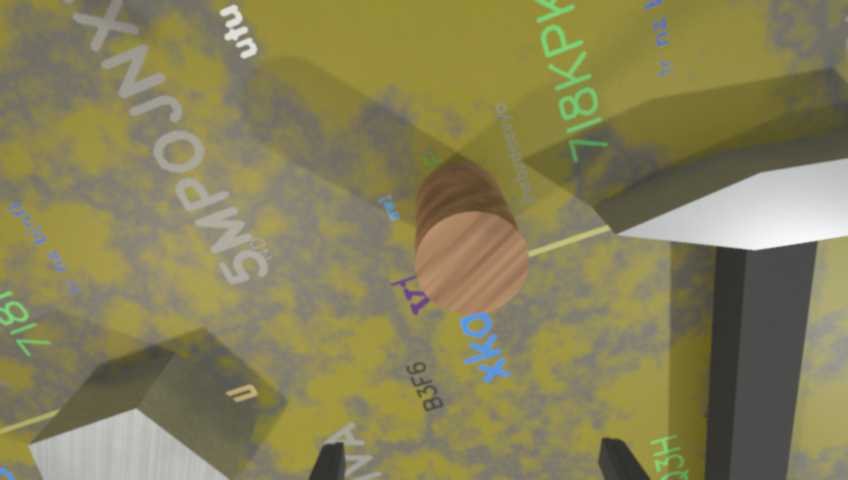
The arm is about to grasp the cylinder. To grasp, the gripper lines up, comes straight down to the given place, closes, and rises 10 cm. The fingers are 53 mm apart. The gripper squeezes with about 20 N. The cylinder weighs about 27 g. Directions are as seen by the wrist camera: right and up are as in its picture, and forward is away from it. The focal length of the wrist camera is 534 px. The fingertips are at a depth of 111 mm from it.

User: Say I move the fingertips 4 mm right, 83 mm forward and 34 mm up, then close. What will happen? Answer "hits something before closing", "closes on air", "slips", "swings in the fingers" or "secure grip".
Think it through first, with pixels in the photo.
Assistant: Open fingertips: (388, 267) and (534, 265)
Their height above the table: 17 mm
Way in: clear.
The fingers overlap it by 35 mm from their tips.
They meet a corner or a slope.
That's too steep for friction to hold.
Answer: slips
